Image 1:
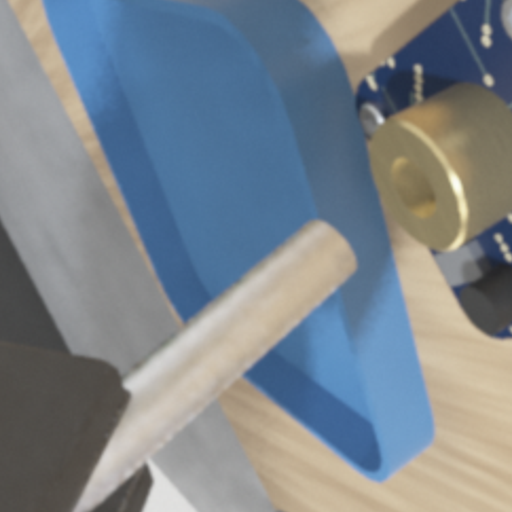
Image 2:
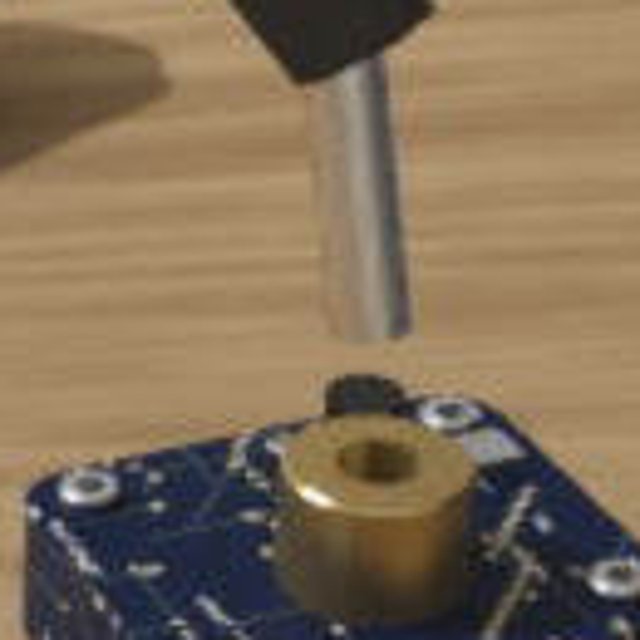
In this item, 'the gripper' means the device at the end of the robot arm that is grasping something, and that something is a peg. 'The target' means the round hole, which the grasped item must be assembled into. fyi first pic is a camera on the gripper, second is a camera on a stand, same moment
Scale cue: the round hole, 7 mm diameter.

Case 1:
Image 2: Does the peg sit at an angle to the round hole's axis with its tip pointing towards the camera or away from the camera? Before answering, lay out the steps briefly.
If it were straight, the peg would be seen about 61° from end-on
It's seen about 67° from end-on
Its rear end leans 67 - 61 = 6° away from the camera, so its tip points towards the camera
So: towards
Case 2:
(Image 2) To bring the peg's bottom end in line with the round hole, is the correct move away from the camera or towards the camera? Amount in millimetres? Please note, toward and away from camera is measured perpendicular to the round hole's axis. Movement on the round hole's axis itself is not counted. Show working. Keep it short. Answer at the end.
Image 2: tip at x=370, y=328, round hole at x=378, y=461
Image 1: tip at x=330, y=247, round hole at x=413, y=188
Let g be the gap along the axis, d the offset away from image 2's camera, and s the offset to the right in image 2
s ≈ -1.3 mm
In image 2 it looks 10.5 mm out along the axis: 0.86 g + 0.51 d = 10.5
In image 1 it looks 1.0 mm across the axis (down is positive): 0.85 d - 0.52 s = 1.0
Solving: g = 12.0 mm, d = 0.4 mm
So: 0.4 mm towards
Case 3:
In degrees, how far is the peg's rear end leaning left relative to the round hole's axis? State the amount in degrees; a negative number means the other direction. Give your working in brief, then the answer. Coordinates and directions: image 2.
Tip at x=370, y=328
20 mm back along its center line: x=346, y=92
If it were straight, that would be at x=383, y=104
The difference has a component of 38.0 px left
At about 13.15 px/mm, that's 38.0 / 13.15 = 2.9 mm
Its rear end leans asin(2.9 / 20) = 8° that way, so its tip points right
So: 8
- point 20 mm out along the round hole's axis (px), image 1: x=252, y=279
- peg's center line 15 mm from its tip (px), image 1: x=214, y=347
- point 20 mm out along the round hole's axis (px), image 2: x=391, y=243
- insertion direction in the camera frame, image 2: [0.04, 0.90, 0.44]
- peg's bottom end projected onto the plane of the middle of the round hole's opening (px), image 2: x=362, y=457
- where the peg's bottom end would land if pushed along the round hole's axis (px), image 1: x=421, y=195
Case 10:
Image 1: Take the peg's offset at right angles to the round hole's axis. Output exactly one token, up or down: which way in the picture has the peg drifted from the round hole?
down
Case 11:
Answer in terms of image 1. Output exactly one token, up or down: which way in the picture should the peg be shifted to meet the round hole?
up
